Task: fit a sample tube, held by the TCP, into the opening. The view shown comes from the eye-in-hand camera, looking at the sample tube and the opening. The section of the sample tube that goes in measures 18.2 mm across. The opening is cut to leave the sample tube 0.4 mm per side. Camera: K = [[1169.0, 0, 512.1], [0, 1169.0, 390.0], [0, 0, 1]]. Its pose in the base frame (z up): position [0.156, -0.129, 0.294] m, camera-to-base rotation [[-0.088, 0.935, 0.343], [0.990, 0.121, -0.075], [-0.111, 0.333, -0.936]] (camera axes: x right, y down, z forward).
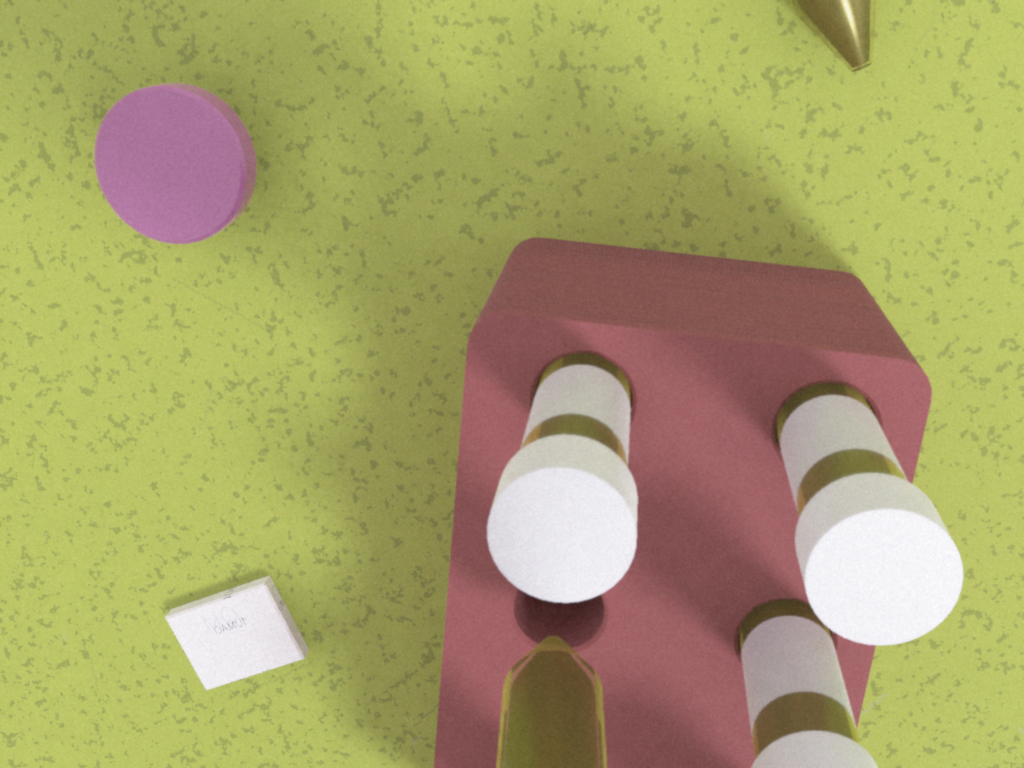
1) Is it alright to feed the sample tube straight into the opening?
Not yet. Tilt the sample tube's tail end 4 degrees left, pivoting on its tip. Then guide it straight in.

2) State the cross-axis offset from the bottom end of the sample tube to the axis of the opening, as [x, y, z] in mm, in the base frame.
[0.0, 0.0, 0.0]

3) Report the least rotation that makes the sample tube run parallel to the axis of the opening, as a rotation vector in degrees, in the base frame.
[4, 1, 0]

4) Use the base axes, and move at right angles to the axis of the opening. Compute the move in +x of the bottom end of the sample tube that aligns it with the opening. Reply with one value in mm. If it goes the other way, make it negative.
0.0
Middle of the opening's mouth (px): (558, 611)
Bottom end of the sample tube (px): (553, 645)
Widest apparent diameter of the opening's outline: 92 px
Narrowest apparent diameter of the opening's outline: 80 px
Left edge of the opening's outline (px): (513, 604)
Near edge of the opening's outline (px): (564, 571)
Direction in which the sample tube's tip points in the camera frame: [0.04, -0.33, 0.94]
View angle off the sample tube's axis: 31 degrees
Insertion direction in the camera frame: [0.11, -0.33, 0.94]

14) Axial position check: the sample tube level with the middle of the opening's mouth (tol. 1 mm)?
No
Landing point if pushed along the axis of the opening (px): (558, 611)
